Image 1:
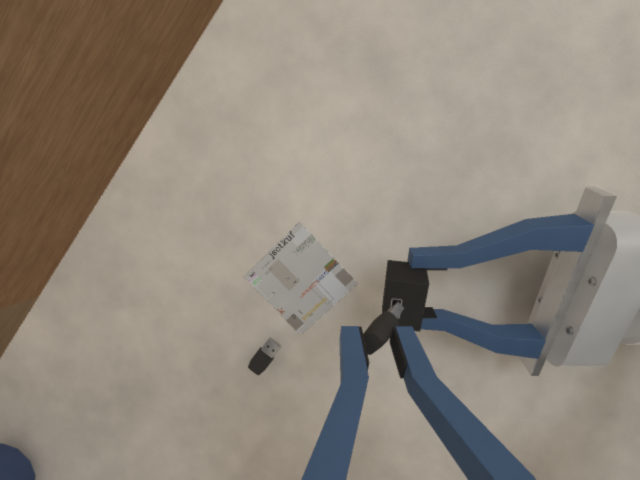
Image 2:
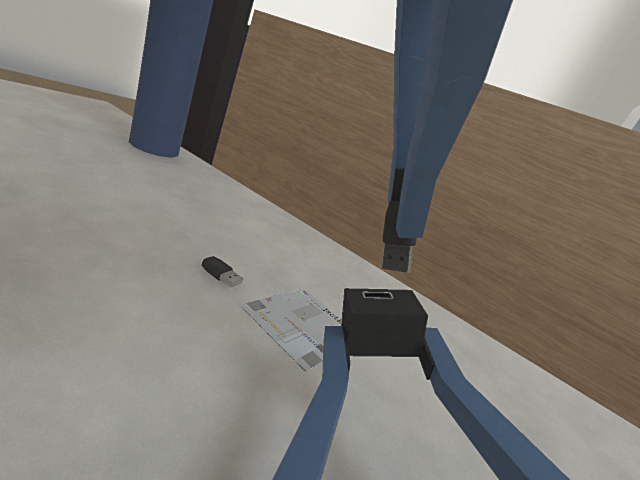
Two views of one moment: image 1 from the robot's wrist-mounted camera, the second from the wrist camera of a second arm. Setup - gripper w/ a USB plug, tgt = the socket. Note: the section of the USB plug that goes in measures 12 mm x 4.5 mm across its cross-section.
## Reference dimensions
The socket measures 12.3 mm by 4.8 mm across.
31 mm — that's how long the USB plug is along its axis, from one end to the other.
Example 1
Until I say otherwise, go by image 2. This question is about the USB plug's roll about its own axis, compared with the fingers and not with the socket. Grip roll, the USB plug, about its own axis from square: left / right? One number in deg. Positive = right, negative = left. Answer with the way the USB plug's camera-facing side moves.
-32
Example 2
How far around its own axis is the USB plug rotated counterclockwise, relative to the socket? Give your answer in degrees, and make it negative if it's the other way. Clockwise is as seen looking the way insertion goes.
-33
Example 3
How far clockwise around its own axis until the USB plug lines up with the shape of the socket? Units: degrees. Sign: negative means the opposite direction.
-33
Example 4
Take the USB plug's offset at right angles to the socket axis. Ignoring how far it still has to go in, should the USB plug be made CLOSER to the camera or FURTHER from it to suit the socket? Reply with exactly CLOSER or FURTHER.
CLOSER
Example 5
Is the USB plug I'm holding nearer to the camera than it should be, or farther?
It's farther than it should be.
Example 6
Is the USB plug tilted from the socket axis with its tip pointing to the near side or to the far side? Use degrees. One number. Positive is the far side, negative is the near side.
-21
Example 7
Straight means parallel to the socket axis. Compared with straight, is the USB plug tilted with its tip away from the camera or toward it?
It's tilted with its tip toward the camera.
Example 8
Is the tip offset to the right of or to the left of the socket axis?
Right
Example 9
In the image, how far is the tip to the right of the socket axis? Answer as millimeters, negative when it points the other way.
6
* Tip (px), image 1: (393, 310)
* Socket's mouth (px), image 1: (395, 308)
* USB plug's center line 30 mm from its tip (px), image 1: (371, 343)
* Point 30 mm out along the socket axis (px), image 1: (396, 347)
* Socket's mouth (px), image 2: (377, 295)
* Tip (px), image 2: (395, 270)
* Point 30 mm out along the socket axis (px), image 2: (385, 232)
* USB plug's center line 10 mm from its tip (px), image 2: (398, 248)
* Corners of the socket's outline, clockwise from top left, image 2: (363, 292), (389, 292), (392, 298), (365, 297)
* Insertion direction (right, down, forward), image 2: [-0.05, 0.94, 0.34]
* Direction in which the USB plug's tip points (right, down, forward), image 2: [-0.12, 0.99, -0.01]
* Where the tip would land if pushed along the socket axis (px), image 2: (392, 293)
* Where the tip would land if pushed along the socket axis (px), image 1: (393, 297)
